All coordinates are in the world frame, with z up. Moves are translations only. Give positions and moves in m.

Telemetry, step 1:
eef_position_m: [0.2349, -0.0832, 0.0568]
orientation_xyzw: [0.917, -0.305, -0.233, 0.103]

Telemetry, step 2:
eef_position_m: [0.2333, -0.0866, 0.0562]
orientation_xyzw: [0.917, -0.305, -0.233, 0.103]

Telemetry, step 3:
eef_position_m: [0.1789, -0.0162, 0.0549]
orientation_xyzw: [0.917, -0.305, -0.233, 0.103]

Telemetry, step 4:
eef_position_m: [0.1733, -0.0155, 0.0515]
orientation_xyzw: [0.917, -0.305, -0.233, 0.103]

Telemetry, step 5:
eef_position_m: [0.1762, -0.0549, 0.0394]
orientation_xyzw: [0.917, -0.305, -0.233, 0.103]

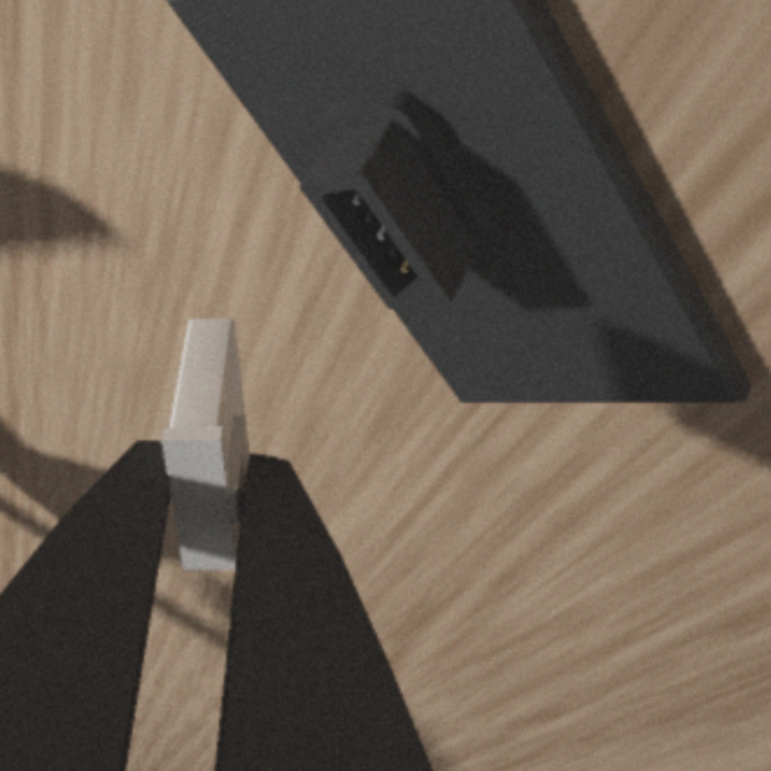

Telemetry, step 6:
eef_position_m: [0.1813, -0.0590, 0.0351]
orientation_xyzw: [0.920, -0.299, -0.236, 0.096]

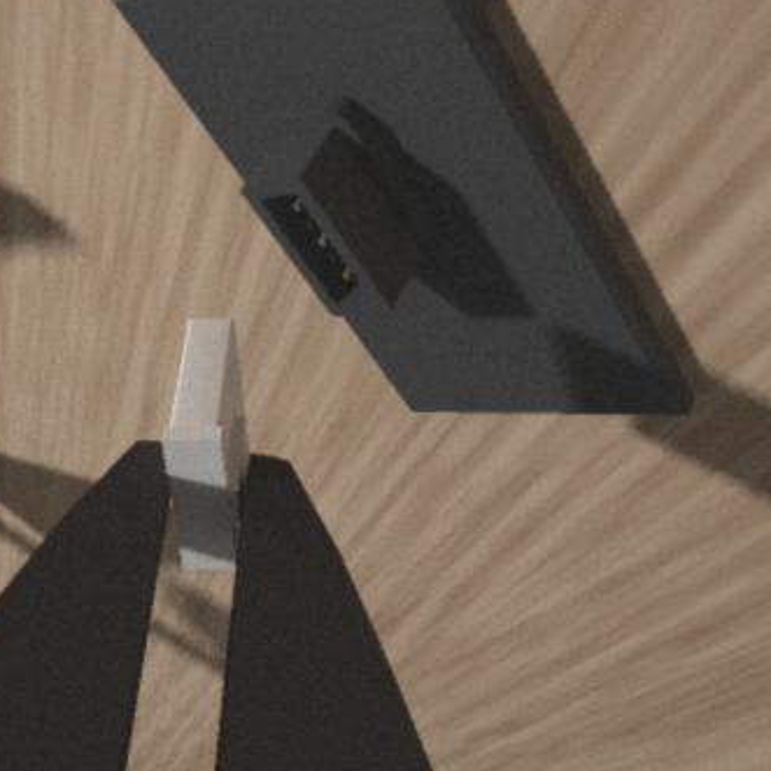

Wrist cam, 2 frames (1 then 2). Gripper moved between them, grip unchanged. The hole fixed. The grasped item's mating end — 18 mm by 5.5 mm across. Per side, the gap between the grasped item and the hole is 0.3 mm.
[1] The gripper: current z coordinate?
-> 0.0351 m

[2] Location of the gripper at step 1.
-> [0.2349, -0.0832, 0.0568]

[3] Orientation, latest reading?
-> [0.920, -0.299, -0.236, 0.096]
